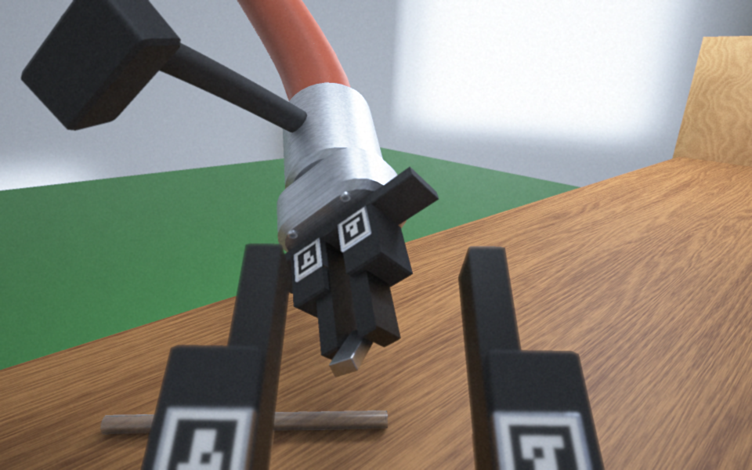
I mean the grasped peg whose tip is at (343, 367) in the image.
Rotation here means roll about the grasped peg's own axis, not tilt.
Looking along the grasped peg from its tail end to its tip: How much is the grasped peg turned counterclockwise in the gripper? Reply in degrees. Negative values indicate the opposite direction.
9

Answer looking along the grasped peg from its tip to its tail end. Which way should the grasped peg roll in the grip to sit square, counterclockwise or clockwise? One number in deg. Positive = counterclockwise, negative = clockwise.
9

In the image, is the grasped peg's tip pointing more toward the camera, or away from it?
Toward
